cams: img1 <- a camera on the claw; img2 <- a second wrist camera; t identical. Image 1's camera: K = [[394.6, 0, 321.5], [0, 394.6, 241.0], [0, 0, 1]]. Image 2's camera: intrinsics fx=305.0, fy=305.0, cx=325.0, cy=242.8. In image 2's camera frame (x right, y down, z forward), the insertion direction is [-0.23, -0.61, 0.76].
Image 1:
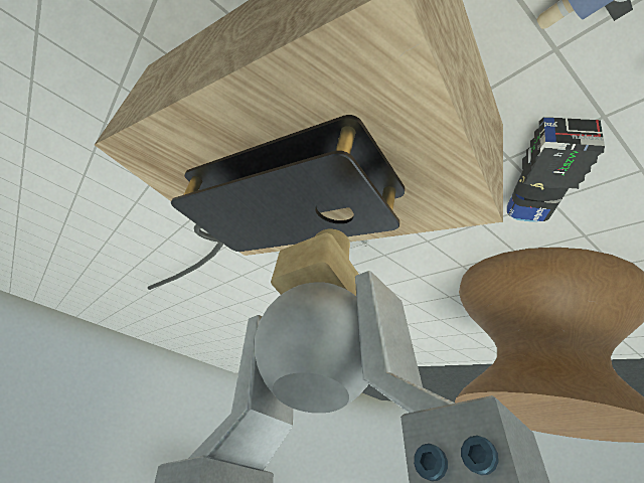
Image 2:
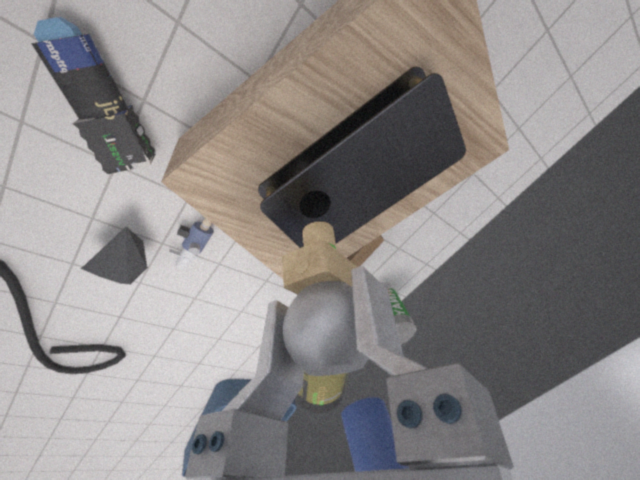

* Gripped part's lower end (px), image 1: [331, 242]
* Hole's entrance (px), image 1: [334, 212]
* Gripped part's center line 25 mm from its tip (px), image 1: [324, 296]
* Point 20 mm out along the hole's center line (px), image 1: [322, 259]
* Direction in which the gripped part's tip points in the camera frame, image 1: [0.11, -0.64, 0.76]
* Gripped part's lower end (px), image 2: [317, 230]
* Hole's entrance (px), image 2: [315, 204]
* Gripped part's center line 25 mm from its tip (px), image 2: [324, 283]
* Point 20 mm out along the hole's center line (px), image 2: [325, 229]
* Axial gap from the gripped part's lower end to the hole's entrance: 14.9 mm
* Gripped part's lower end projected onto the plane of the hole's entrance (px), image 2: [311, 212]
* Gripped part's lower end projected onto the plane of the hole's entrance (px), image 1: [340, 208]
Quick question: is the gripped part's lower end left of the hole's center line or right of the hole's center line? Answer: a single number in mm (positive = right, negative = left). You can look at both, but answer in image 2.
-3.0
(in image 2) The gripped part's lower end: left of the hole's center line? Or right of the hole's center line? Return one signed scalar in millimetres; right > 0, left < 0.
-3.0
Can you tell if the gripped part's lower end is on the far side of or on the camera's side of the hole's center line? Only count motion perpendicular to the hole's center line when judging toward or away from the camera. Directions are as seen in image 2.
Far side
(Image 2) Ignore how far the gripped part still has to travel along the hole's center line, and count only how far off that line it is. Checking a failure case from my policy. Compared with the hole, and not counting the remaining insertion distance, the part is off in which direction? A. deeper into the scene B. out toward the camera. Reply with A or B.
A
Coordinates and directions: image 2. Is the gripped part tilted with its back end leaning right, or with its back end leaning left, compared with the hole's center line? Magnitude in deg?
11.1° left
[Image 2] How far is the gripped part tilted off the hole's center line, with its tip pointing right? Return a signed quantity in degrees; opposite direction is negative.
11.1
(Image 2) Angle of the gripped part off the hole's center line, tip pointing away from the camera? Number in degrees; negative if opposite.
-17.8
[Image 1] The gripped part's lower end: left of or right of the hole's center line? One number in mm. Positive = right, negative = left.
1.6
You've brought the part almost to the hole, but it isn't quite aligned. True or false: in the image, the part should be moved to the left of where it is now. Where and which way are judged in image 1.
True
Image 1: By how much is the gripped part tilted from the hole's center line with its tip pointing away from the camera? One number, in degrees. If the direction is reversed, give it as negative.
20.6
